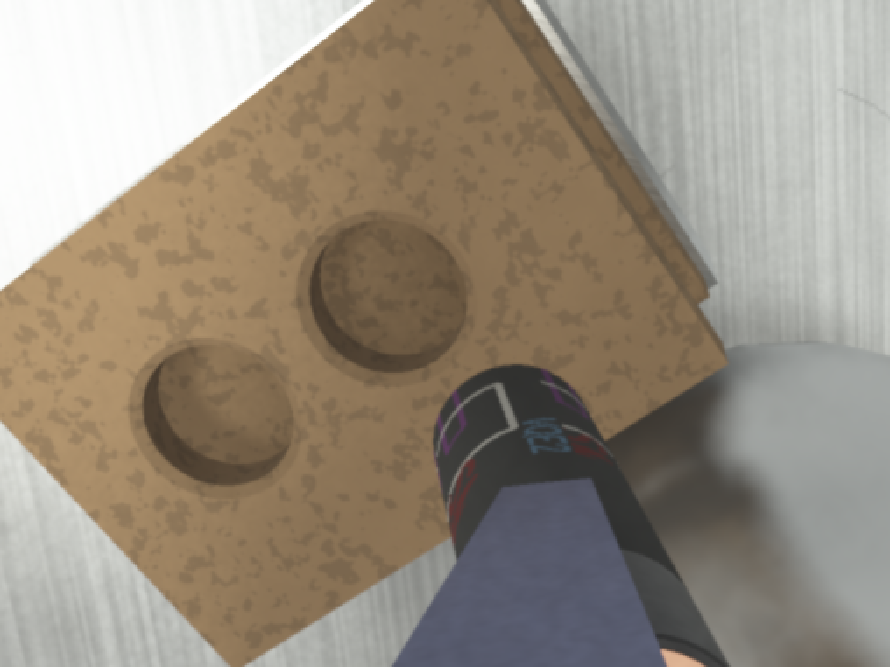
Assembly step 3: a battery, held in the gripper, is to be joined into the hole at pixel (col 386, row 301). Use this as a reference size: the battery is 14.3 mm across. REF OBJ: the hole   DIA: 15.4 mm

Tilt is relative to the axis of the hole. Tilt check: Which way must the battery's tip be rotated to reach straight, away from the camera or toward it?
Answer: The tip must be rotated 5° toward the camera.
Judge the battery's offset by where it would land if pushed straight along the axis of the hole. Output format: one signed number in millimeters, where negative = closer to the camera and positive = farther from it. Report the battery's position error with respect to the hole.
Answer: 4
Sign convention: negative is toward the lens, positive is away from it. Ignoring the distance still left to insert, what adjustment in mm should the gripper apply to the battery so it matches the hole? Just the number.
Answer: -4
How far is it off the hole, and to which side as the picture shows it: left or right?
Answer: 15 mm to the right
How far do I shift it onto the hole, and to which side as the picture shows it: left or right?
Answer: 15 mm to the left
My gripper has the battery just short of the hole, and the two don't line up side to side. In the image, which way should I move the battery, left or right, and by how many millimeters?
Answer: Left, 15 mm
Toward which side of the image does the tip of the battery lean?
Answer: Left
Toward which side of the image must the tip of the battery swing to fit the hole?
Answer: Right
